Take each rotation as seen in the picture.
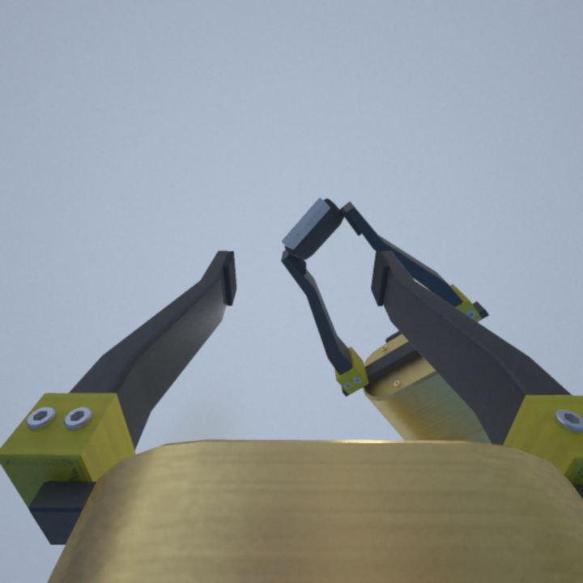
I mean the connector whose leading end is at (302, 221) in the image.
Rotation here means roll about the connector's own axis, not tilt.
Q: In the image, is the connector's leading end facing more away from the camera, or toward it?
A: toward

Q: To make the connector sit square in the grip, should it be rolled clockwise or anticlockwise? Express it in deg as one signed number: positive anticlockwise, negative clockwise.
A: -12.4
